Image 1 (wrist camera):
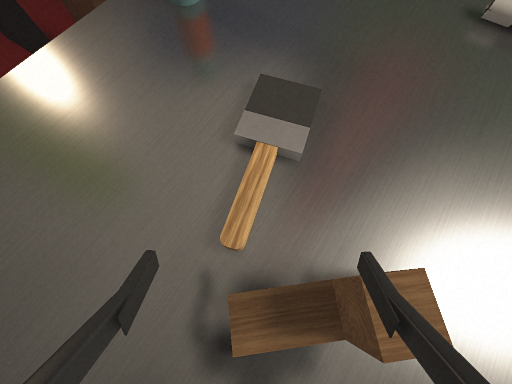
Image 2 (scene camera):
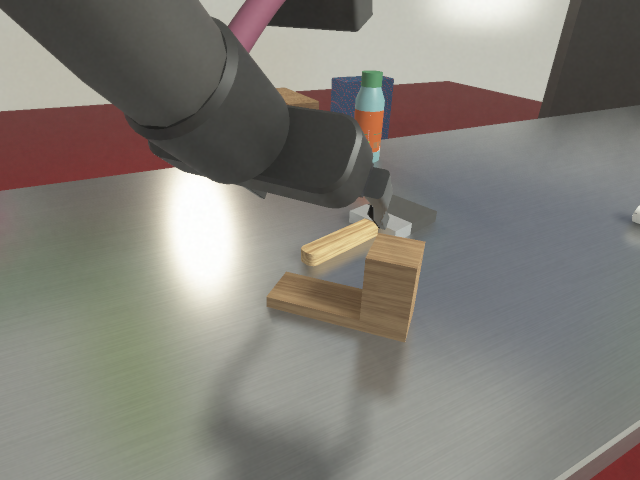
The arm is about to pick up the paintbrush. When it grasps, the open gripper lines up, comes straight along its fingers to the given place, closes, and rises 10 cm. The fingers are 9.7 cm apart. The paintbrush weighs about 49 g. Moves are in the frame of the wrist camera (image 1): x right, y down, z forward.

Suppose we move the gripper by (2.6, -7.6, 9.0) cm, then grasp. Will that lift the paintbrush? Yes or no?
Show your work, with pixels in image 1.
Open fingertips: (230, 140) and (344, 140)
Their height above the table: 0.8 cm
Way in: clear.
The fingers overlap it by 1.4 cm from their tips.
Width at the pads: 6.1 cm
Once gripped, the pads press on it about 10° from head-on.
Weight: about 49 g
Center of mass: (270, 139)
The pads can hold that.
Answer: Yes

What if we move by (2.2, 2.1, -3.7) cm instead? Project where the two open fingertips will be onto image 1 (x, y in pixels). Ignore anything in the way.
(178, 349) and (470, 352)

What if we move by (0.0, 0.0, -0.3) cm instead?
(155, 260) and (361, 261)

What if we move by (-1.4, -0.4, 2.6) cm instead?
(151, 239) and (316, 240)
